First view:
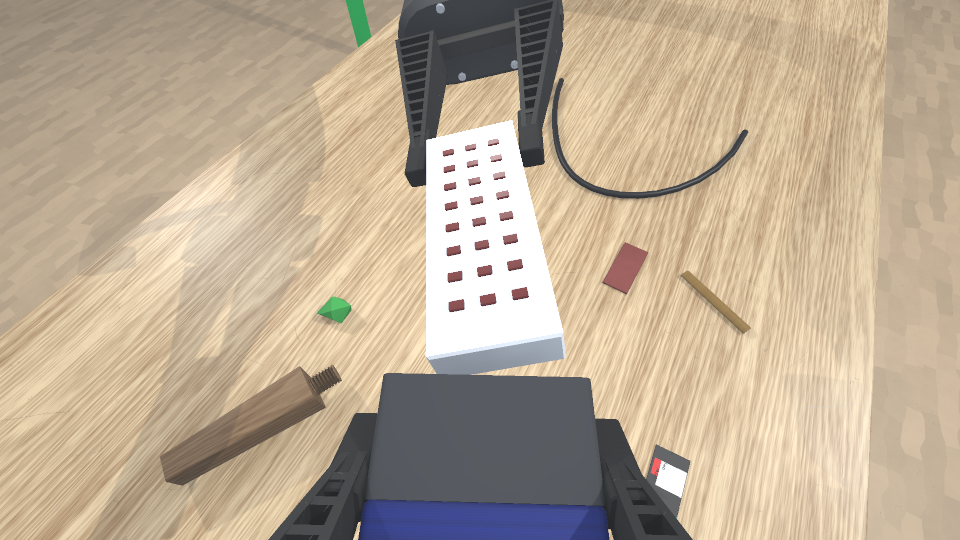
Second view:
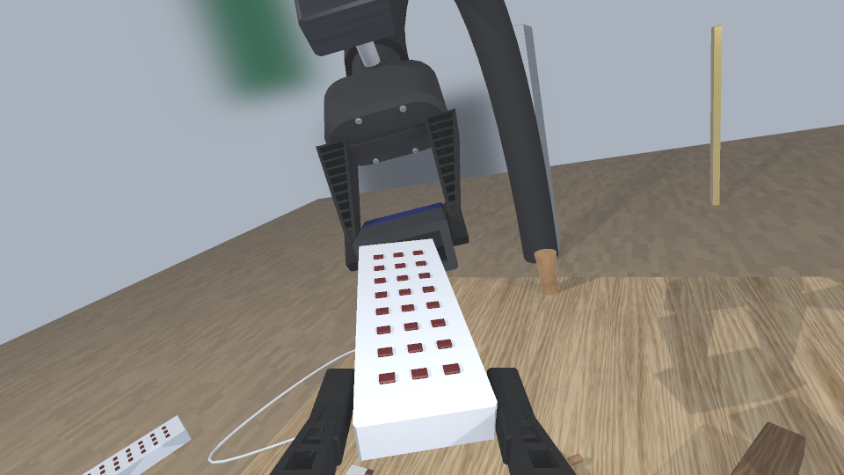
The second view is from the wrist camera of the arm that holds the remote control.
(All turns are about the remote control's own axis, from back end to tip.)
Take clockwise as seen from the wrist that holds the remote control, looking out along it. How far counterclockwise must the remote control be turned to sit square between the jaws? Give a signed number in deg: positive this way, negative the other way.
-3
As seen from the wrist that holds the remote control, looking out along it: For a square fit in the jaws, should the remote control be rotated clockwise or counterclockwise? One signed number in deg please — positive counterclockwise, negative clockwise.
-3
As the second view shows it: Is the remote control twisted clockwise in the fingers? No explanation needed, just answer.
no
